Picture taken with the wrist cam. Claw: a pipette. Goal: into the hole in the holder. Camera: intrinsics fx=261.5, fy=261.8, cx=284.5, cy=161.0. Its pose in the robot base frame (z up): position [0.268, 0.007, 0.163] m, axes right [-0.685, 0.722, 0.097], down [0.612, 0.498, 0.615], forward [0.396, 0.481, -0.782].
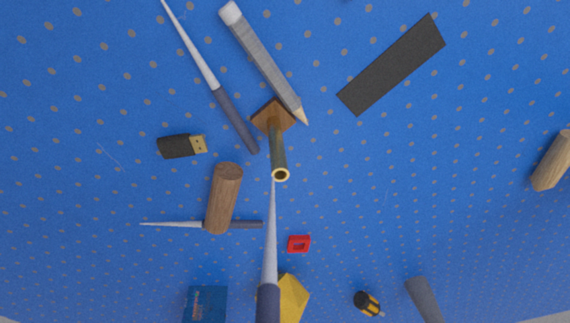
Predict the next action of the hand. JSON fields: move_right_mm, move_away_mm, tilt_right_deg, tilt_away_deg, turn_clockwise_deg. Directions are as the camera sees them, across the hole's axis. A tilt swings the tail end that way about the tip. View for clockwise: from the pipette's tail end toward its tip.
{"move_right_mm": 3.7, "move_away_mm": 2.6, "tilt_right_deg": 6, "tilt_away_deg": -5, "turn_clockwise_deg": 0}
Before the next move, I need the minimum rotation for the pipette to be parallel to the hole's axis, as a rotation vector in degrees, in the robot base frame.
[0, -7, 0]
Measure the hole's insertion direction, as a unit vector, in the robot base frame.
[0.00, 0.00, -1.00]
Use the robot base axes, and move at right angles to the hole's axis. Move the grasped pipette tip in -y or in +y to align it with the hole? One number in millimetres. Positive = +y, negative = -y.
4.4
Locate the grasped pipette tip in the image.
[273, 176]
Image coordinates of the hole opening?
[280, 175]
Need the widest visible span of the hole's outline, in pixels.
13 px
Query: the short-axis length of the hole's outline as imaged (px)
10 px
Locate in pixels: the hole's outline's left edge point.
[273, 175]
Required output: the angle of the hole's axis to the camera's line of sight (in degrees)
41 degrees
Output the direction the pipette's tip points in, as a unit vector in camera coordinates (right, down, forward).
[0.00, -0.69, 0.73]
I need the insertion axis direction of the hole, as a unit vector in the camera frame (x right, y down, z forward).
[-0.10, -0.62, 0.78]
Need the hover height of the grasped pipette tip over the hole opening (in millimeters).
3.3 mm
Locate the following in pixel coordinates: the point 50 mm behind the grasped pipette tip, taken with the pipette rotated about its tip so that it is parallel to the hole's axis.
[282, 271]
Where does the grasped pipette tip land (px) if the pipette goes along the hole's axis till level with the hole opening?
[272, 172]
